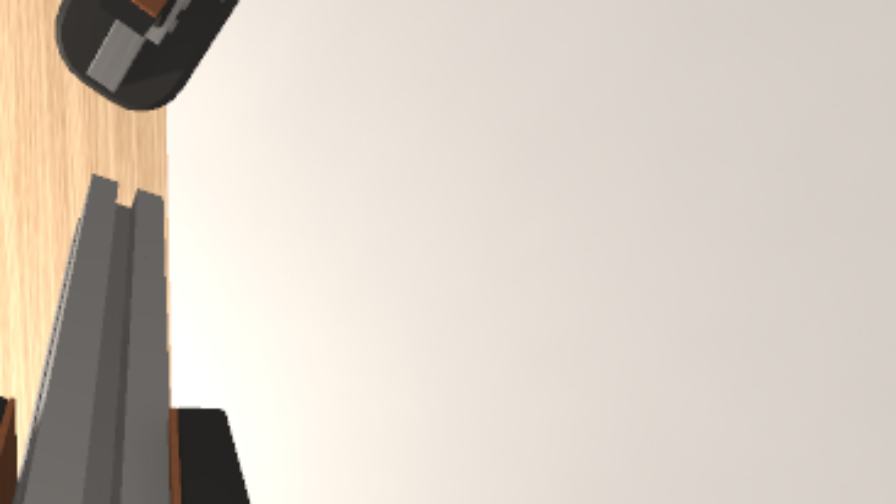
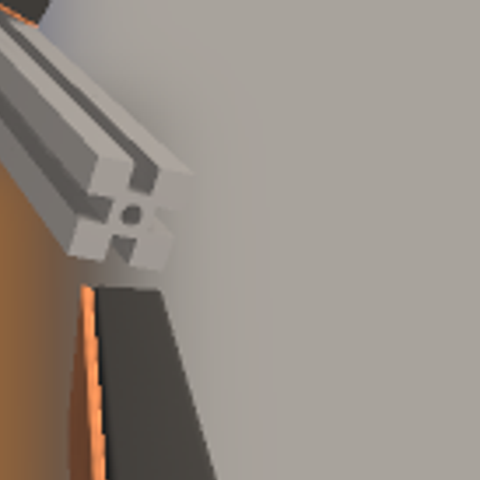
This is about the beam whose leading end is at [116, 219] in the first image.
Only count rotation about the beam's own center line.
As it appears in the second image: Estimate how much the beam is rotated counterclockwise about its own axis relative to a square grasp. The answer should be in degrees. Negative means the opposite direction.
15
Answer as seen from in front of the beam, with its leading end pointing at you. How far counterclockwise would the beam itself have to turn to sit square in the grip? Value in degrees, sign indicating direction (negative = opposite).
-15
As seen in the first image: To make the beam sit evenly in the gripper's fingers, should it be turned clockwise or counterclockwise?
counterclockwise
